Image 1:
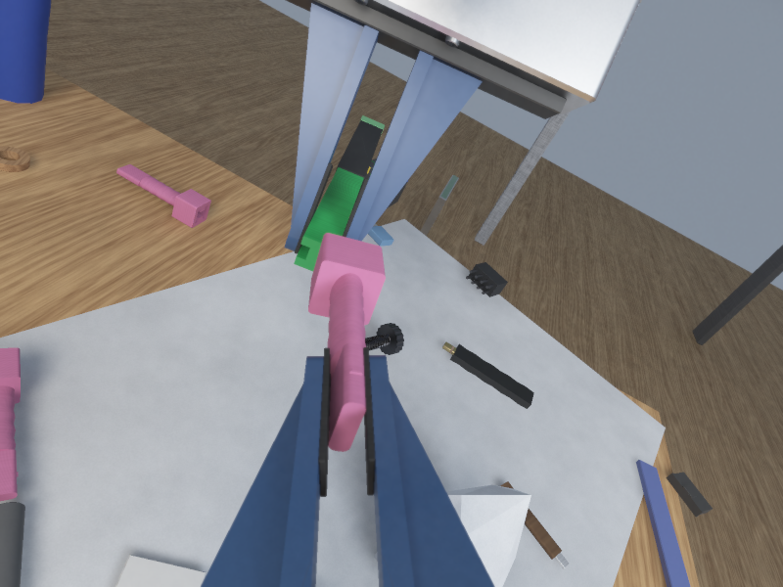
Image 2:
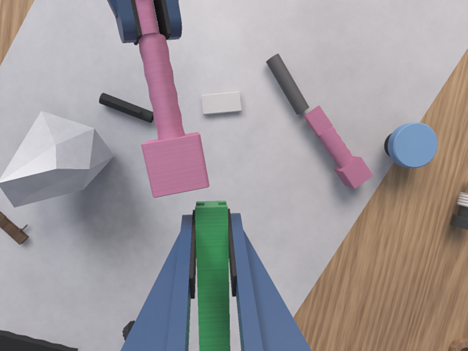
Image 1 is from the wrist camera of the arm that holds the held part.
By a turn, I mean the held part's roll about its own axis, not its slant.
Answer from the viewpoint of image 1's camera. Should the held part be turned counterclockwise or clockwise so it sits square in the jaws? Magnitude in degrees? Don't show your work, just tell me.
counterclockwise, 15.7 degrees
